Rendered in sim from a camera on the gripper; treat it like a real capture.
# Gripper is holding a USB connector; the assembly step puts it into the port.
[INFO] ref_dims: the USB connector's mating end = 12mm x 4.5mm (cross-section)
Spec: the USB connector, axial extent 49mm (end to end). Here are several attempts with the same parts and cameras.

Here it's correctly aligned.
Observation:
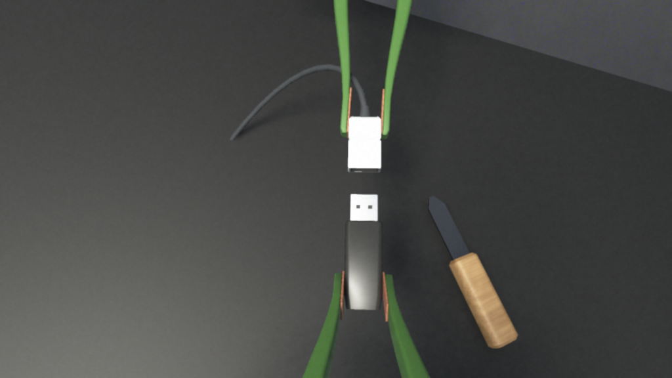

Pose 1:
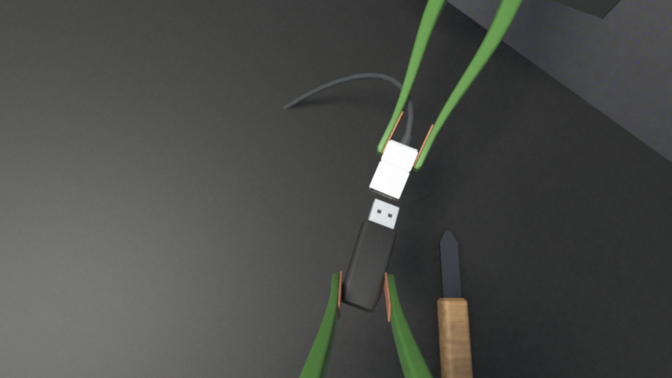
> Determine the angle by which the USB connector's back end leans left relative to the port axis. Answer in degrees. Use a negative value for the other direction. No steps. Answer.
-5
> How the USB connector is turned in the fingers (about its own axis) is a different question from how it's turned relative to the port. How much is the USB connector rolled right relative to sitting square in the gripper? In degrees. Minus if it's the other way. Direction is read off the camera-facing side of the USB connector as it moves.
13
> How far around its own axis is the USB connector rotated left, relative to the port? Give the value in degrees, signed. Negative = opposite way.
-8
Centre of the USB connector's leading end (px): (386, 204)
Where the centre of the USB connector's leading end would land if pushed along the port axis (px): (389, 196)

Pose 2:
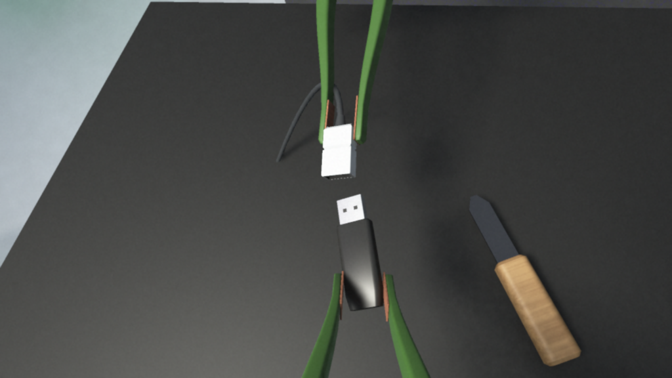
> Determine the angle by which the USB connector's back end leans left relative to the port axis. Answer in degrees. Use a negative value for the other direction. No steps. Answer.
-10
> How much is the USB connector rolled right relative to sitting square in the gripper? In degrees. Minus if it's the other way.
-23
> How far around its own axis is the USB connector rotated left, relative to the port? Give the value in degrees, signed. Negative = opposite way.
1
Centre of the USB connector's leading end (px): (350, 198)
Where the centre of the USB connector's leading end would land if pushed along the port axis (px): (351, 175)

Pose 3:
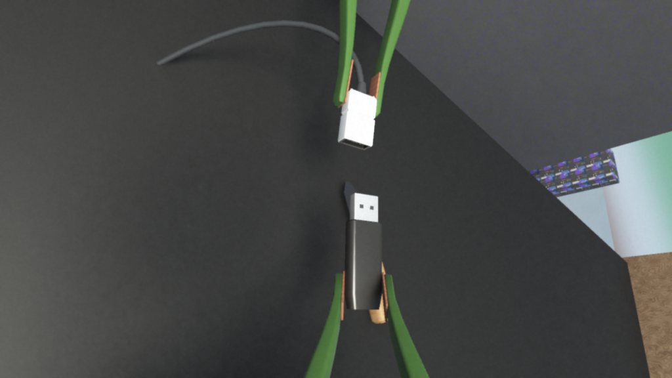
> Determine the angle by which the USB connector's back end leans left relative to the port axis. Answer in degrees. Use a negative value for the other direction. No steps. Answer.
-5
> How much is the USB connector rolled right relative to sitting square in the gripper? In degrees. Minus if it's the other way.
29
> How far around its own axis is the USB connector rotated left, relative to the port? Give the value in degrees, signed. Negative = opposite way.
1
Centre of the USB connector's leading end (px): (364, 195)
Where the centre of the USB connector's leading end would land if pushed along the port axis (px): (369, 145)

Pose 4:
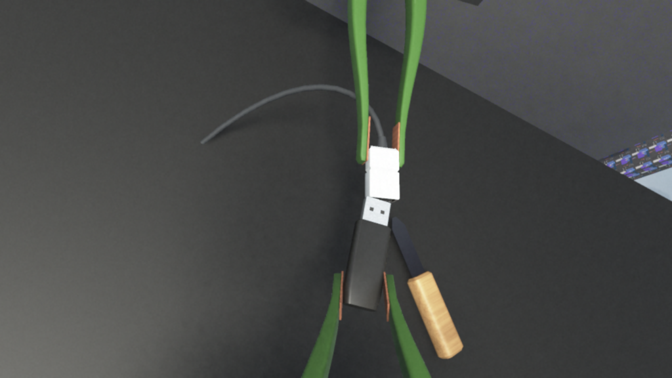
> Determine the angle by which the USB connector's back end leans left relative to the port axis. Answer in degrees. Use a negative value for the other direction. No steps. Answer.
9
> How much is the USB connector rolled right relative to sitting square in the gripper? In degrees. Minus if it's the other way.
17
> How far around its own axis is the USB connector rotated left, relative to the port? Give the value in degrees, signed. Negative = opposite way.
2
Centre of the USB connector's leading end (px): (377, 201)
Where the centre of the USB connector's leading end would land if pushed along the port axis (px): (377, 197)

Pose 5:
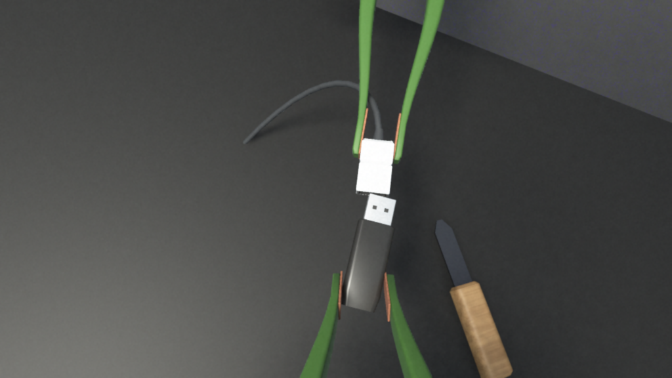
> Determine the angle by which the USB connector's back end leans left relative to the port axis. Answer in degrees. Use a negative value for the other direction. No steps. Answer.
6
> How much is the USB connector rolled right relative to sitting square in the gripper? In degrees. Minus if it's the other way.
7
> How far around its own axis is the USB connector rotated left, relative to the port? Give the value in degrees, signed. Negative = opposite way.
-7
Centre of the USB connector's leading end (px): (382, 197)
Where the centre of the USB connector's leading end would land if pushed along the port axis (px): (382, 194)

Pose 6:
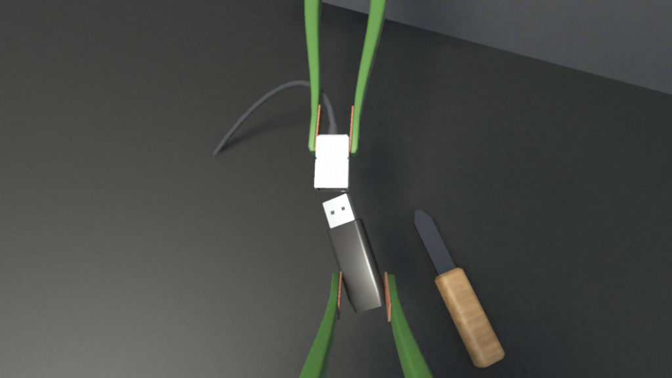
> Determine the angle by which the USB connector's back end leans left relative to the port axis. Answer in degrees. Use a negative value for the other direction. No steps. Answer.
-19
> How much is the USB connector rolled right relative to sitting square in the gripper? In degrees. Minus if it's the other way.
-22
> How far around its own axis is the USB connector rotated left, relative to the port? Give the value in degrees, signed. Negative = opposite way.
20
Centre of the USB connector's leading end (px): (335, 198)
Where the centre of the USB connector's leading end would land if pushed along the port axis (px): (336, 189)

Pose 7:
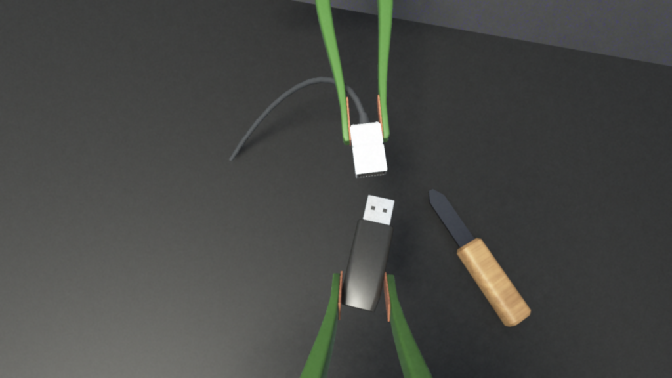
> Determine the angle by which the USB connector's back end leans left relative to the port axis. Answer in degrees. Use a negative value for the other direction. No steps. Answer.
19
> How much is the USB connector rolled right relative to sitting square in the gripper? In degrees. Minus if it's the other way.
0
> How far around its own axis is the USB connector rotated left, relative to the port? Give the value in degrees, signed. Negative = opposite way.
0
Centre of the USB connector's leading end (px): (381, 199)
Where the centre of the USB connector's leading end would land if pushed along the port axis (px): (376, 170)
